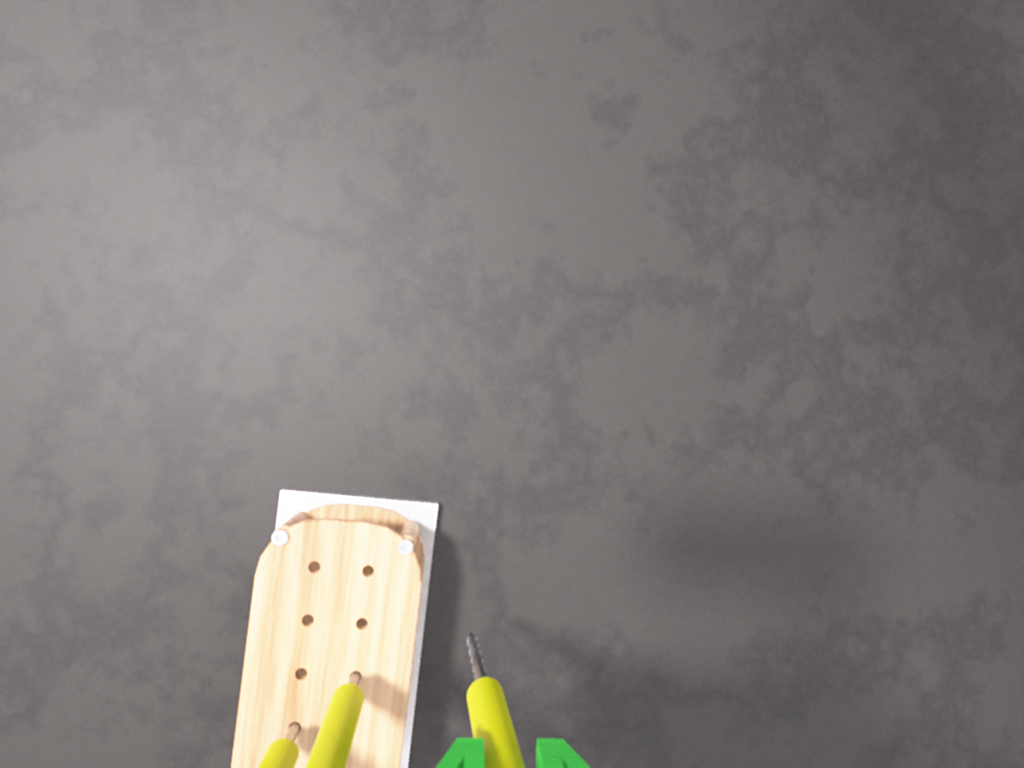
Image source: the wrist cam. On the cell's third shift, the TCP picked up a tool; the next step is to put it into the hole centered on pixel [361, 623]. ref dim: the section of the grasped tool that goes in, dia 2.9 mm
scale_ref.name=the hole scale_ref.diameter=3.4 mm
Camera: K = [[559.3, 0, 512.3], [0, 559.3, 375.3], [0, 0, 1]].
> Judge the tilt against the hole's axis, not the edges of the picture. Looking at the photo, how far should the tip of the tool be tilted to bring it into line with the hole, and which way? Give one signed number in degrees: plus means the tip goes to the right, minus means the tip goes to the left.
4°
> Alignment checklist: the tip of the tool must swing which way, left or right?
right
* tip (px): (470, 633)
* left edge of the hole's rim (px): (355, 623)
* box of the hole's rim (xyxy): [355, 617, 368, 630]
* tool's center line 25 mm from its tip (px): (481, 679)
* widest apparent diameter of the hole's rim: 13 px
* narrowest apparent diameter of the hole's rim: 12 px
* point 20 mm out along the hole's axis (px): (348, 658)
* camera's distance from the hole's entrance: 17.4 cm
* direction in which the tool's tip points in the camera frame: [-0.18, 0.02, 0.98]
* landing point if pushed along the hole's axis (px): (470, 630)
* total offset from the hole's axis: 30.0 mm
